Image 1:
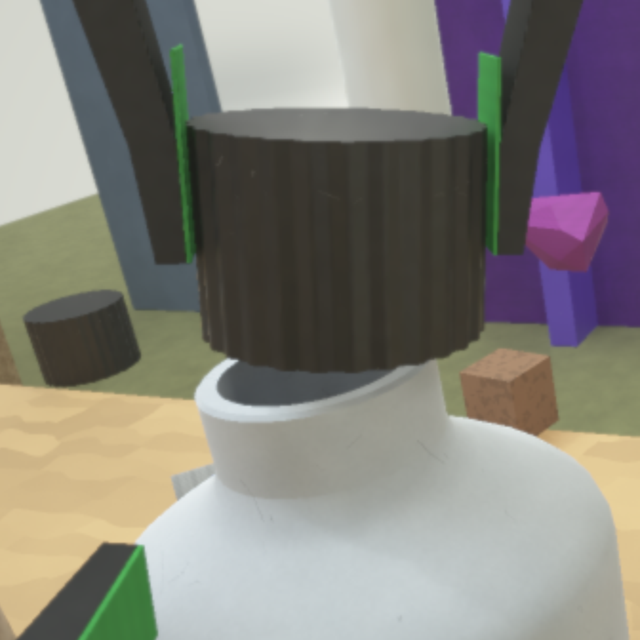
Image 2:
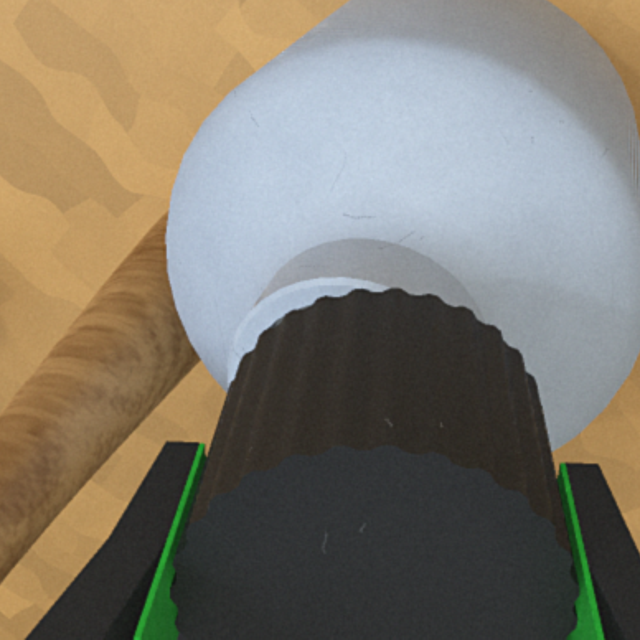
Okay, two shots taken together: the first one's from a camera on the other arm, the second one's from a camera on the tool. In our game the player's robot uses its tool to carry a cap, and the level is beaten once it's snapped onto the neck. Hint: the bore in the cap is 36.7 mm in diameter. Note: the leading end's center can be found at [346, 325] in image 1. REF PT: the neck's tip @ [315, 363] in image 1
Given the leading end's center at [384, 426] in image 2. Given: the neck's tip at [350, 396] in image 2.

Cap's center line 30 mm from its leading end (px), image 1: [340, 122]
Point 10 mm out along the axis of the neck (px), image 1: [300, 301]
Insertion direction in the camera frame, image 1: [0.13, 0.92, 0.36]
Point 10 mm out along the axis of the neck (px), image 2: [331, 441]
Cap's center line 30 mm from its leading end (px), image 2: [374, 608]
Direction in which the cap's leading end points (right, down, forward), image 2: [0.02, -0.44, 0.90]
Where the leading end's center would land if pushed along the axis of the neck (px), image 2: [391, 404]
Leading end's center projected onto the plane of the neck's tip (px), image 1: [353, 355]
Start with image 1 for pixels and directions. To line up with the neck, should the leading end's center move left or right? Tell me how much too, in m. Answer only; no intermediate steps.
Left, 0.006 m
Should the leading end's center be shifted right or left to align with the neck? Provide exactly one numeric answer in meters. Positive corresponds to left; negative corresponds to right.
0.006
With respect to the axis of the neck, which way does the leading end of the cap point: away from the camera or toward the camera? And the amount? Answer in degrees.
0.0°
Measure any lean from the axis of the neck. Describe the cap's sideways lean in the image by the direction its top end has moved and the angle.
Right, 10.1°
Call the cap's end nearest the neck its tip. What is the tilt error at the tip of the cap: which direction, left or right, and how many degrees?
Left, 10.1°
